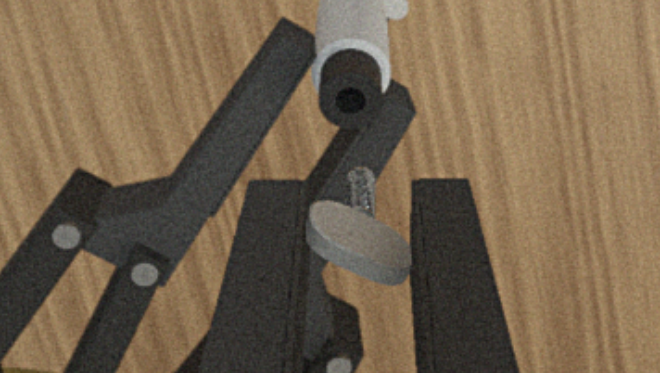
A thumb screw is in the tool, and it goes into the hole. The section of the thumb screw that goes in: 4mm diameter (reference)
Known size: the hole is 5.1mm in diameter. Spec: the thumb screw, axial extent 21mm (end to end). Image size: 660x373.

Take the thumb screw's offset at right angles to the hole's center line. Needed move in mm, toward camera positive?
-3.3 mm
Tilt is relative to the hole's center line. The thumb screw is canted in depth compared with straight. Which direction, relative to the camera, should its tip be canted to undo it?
Toward the camera
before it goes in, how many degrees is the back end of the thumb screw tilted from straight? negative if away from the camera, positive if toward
+6.6°
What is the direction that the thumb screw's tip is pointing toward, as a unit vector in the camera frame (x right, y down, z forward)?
[-0.01, -0.29, 0.96]
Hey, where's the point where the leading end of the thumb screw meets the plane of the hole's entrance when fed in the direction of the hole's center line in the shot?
[360, 83]
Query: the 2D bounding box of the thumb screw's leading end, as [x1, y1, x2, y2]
[346, 166, 375, 192]
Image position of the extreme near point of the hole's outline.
[350, 87]
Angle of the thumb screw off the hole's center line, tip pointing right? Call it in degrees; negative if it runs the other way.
1.1
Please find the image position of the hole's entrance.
[350, 101]
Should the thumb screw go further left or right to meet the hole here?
left
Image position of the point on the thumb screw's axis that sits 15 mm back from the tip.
[359, 237]
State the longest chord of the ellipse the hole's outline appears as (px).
31
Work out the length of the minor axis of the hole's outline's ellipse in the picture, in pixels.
27
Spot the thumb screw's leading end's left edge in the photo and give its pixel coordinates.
[346, 179]
